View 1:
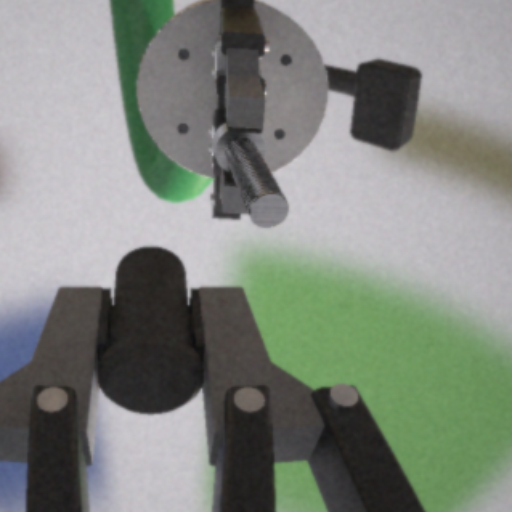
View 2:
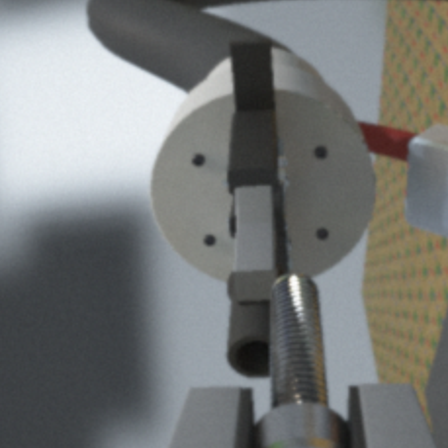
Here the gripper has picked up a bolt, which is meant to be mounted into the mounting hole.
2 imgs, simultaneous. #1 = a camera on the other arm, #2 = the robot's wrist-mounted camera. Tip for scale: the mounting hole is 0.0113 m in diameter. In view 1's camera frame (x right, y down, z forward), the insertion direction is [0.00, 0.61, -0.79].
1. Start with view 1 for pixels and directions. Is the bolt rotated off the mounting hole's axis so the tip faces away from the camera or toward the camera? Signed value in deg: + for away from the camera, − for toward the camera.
0
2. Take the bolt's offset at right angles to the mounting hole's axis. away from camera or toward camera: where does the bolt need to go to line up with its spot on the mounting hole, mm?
away from camera, 3.5 mm
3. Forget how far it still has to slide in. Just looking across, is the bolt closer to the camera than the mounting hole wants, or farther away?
closer
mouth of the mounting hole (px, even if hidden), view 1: (150, 274)
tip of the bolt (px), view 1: (269, 211)
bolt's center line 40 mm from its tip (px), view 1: (239, 148)
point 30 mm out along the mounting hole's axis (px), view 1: (150, 208)
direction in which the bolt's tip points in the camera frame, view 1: [0.02, 0.60, -0.80]
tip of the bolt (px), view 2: (294, 291)
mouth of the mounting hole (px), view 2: (257, 357)
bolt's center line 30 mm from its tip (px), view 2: (299, 400)
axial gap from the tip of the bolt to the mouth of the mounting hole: 11.1 mm
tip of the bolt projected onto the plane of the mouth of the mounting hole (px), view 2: (293, 262)
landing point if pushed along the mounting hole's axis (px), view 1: (279, 236)
